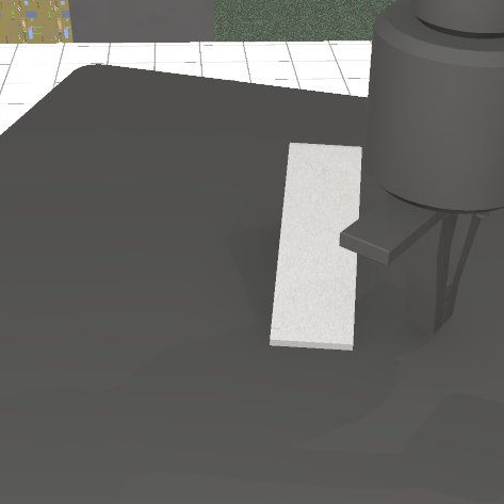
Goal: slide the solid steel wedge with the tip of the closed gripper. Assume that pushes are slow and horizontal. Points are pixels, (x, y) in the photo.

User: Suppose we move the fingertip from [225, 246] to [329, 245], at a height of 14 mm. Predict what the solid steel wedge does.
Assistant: It slides, and turns counterclockwise by about 20° (seen from above).
